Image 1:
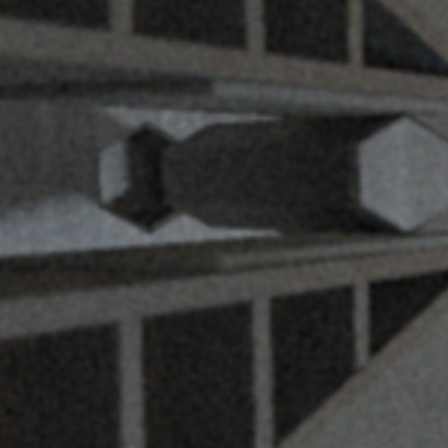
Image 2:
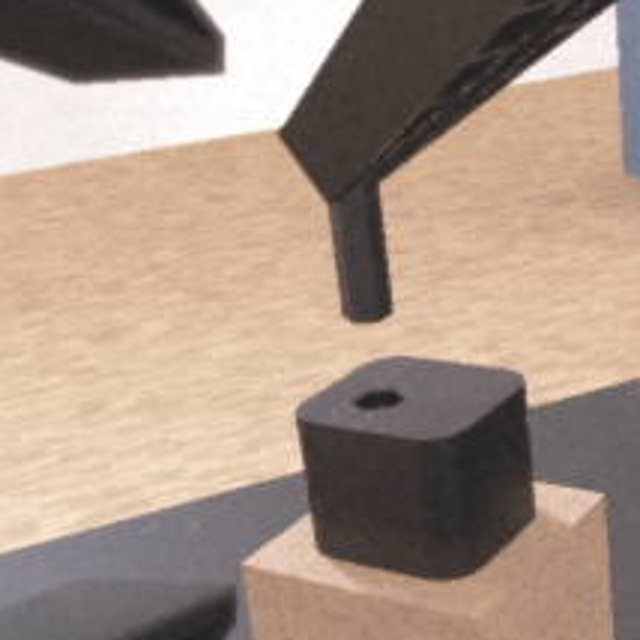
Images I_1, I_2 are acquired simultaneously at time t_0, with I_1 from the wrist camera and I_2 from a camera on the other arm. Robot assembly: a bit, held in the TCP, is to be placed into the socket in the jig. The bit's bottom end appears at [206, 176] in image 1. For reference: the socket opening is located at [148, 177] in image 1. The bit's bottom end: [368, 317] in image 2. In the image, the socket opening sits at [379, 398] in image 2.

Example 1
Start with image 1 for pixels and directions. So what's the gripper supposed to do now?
It's lined up and straight, so slide it straight in.
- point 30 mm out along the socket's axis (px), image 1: [269, 174]
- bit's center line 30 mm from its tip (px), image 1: [351, 174]
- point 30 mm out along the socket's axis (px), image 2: [358, 239]
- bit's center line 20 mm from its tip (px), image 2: [354, 208]
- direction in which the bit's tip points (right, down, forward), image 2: [0.09, 0.92, 0.37]
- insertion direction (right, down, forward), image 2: [0.09, 0.92, 0.38]
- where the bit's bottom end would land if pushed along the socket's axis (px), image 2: [379, 398]
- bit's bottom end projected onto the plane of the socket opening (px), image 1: [148, 177]
